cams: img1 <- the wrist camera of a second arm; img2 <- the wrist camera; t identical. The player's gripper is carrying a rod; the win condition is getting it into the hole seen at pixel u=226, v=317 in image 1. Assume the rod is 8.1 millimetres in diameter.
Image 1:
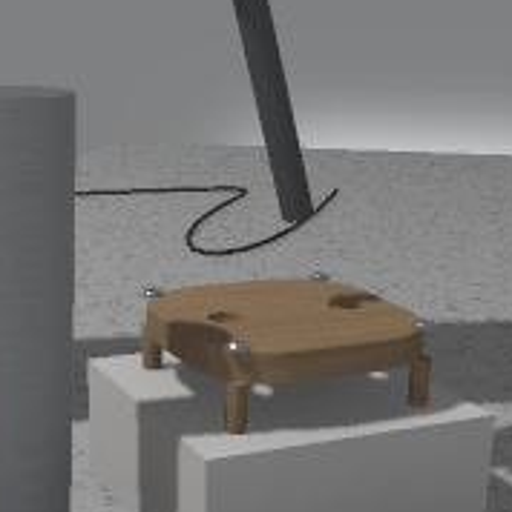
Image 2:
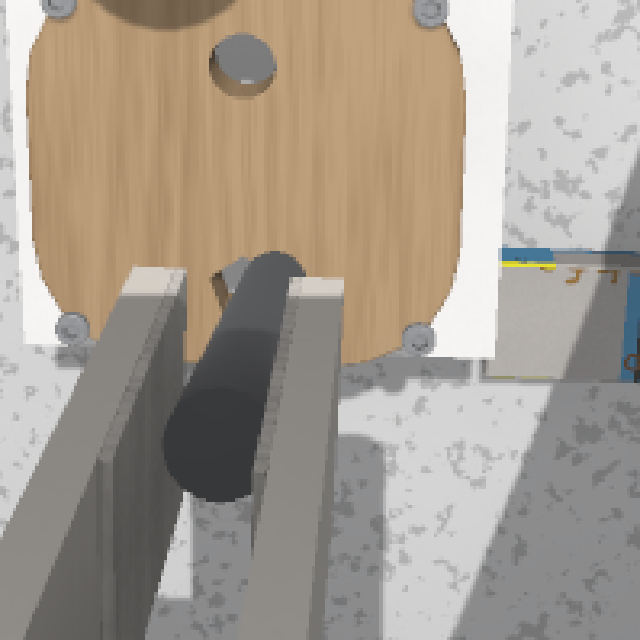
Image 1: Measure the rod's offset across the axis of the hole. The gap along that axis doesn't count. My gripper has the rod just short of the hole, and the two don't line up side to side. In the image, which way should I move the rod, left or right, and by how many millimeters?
Left, 16.9 mm

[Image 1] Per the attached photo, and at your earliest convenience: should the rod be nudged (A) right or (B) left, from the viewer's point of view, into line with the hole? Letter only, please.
B

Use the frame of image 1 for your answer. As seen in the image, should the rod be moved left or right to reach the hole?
Left

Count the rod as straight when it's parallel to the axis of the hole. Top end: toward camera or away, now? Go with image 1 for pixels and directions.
toward

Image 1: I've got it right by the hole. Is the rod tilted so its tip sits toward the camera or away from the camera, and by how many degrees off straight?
Tip away from the camera, 6°

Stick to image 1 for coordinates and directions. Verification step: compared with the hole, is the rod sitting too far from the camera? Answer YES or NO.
YES

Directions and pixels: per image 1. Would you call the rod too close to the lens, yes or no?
No

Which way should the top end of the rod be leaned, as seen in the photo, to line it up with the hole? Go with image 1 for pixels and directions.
Right
